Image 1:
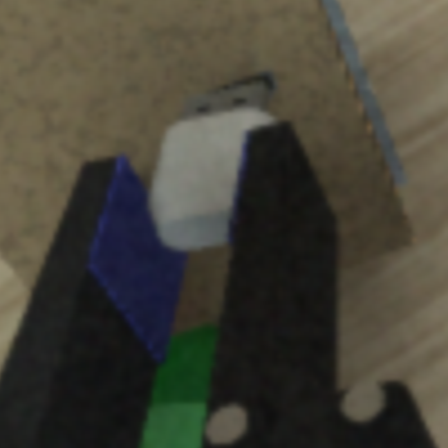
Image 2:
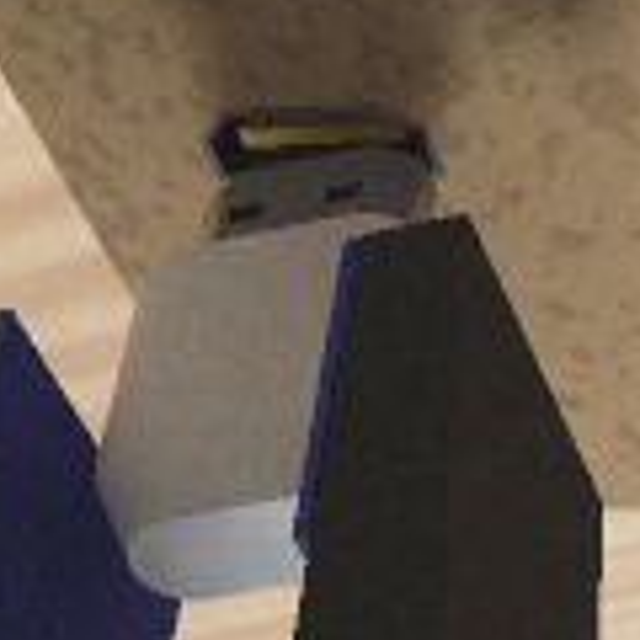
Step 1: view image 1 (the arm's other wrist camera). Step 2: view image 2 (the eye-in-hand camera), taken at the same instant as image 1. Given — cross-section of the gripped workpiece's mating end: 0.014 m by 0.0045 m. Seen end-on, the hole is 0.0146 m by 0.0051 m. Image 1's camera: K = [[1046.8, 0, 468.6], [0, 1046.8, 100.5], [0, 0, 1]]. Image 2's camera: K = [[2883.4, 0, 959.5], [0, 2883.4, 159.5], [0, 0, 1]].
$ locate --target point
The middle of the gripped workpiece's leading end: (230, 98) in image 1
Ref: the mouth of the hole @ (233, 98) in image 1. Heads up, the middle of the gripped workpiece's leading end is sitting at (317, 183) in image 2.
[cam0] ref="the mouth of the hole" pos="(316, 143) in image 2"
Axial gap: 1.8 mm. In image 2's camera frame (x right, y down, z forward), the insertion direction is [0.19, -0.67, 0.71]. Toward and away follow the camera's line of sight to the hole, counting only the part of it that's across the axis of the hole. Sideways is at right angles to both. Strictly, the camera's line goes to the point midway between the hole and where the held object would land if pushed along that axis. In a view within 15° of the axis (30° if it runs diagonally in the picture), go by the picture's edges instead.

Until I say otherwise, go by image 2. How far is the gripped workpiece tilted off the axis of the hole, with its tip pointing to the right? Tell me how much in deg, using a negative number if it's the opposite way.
-11
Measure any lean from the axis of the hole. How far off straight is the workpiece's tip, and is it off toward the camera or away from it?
9°, away from the camera
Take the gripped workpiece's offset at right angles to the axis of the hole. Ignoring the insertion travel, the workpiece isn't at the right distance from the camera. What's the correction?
Bring it closer to the camera.
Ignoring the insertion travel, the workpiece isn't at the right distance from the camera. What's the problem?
It's too far from the camera.
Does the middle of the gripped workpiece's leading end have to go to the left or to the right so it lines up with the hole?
Left
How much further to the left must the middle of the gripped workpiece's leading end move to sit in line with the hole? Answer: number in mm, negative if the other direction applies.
1
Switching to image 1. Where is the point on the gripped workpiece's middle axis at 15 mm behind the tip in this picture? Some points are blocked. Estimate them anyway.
(217, 160)
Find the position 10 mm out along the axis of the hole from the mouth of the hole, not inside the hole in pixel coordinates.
(239, 135)
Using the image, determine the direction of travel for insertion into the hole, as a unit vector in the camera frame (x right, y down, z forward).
[-0.28, -0.60, 0.75]
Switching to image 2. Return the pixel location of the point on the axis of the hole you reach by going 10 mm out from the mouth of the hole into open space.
(256, 256)
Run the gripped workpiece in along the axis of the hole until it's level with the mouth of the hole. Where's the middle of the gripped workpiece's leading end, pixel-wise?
(327, 163)
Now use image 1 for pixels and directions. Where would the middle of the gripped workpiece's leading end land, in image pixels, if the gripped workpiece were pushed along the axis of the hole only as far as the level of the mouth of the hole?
(228, 92)
